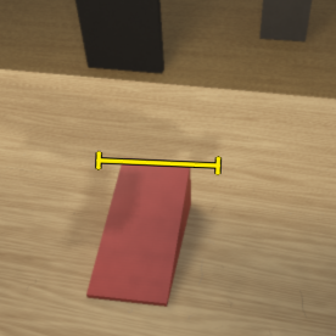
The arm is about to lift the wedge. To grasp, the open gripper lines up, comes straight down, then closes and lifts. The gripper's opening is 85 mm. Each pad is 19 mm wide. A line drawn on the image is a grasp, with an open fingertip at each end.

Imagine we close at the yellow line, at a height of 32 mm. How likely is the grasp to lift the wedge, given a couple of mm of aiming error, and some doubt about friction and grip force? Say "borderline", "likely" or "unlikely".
likely
